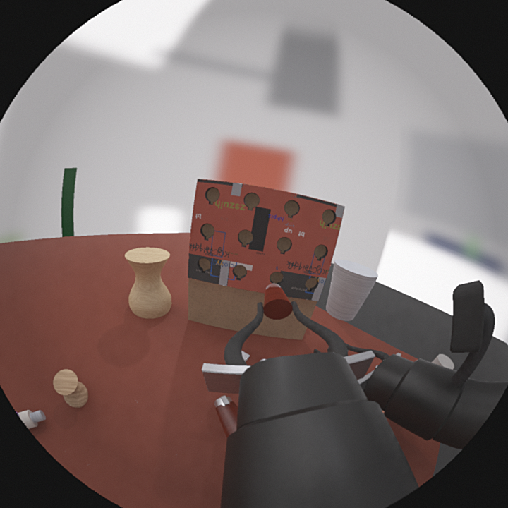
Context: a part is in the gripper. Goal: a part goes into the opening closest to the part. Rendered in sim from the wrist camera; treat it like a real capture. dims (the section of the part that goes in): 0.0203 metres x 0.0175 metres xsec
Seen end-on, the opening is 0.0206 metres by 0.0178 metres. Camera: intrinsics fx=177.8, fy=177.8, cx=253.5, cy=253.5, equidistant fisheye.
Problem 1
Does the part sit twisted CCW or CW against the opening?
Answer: It sits twisted 10° CCW.
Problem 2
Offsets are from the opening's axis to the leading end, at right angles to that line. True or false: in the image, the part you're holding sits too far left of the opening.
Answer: True
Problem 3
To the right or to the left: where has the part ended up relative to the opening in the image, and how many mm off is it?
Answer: To the left, 5.9 mm
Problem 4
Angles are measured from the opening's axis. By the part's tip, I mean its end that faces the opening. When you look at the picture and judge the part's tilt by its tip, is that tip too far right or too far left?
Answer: The tip is too far left.
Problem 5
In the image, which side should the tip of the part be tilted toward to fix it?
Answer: Right
